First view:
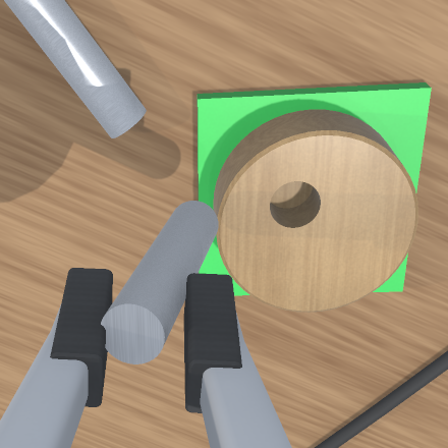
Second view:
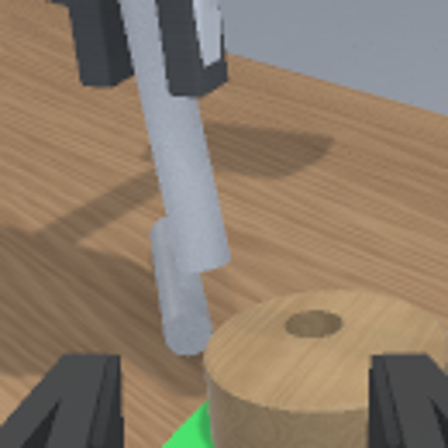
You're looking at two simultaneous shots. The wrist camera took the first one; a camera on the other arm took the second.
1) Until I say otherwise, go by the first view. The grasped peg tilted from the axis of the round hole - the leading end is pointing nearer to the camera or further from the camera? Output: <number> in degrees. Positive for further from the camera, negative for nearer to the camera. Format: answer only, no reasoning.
8
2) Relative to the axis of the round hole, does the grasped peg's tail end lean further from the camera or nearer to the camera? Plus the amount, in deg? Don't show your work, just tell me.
8° nearer
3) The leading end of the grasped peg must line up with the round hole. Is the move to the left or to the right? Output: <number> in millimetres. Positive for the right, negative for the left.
27.5
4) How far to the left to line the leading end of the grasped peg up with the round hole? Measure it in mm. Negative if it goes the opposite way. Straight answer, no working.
-27.5
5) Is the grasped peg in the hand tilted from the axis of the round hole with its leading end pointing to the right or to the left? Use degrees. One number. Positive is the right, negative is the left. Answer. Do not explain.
10
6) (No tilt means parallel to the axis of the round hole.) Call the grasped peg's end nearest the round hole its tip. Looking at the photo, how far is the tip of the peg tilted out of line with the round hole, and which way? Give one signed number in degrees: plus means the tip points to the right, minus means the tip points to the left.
10°
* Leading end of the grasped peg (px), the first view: [194, 224]
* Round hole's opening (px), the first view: [295, 204]
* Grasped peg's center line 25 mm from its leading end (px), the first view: [176, 255]
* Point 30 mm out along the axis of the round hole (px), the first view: [311, 252]
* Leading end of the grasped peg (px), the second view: [204, 264]
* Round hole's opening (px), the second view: [313, 324]
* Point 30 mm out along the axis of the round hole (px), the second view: [305, 205]
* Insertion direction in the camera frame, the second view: [0.08, 0.95, 0.30]
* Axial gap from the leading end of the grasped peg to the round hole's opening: 11.3 mm
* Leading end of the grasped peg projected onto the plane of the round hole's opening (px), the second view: [208, 306]
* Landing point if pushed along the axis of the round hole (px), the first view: [193, 207]
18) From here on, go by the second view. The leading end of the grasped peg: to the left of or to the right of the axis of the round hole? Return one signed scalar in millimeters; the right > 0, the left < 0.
-24.7
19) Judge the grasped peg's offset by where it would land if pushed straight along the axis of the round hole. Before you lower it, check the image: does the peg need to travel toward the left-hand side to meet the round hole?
No
